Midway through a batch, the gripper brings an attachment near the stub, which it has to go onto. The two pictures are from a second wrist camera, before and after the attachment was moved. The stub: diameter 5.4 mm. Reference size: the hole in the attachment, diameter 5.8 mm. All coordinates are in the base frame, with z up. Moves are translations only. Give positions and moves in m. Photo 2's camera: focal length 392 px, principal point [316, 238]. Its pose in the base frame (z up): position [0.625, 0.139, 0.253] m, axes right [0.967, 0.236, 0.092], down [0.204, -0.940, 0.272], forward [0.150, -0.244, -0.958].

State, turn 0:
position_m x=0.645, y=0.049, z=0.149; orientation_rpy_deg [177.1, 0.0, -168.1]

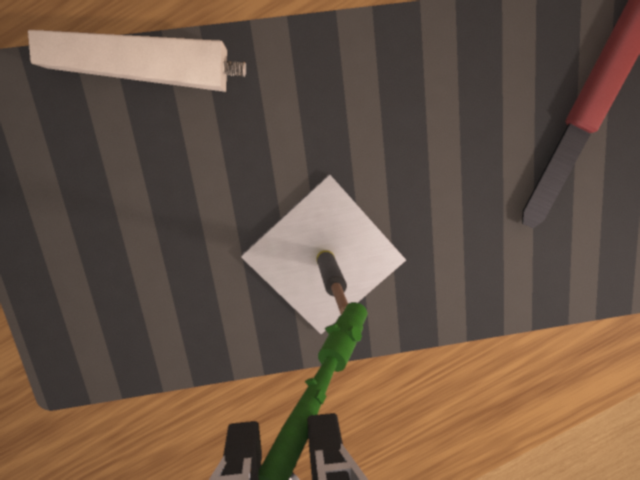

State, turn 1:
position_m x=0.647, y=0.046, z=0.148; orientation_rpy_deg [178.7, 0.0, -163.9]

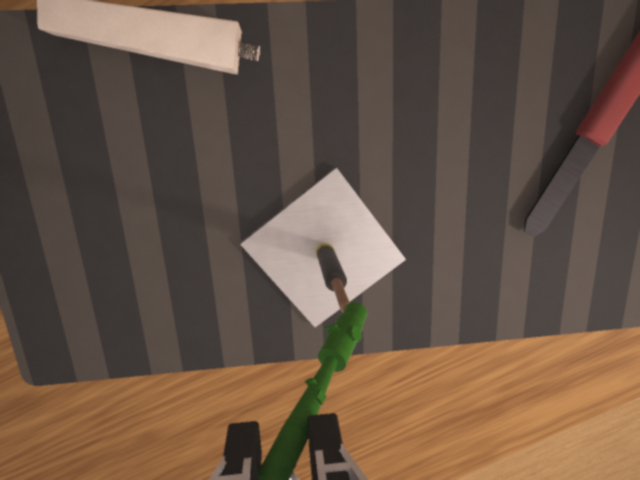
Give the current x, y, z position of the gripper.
x=0.647, y=0.046, z=0.148

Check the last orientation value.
[178.7, 0.0, -163.9]

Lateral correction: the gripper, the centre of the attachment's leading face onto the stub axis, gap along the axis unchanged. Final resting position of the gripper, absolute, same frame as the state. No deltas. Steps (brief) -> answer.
Now at x=0.647, y=0.046, z=0.148
Move by x=-0.004, y=-0.001, z=0.000
x: 0.647 - 0.004 = 0.643
y: 0.046 - 0.001 = 0.045
z: 0.148 + 0.000 = 0.148
So: x=0.643, y=0.045, z=0.148

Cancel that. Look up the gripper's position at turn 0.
x=0.645, y=0.049, z=0.149

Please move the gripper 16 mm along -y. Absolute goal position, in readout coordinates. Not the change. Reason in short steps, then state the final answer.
Now at x=0.647, y=0.046, z=0.148
Move by x=0.000, y=-0.016, z=0.000
x: 0.647 + 0.000 = 0.647
y: 0.046 - 0.016 = 0.030
z: 0.148 + 0.000 = 0.148
So: x=0.647, y=0.030, z=0.148
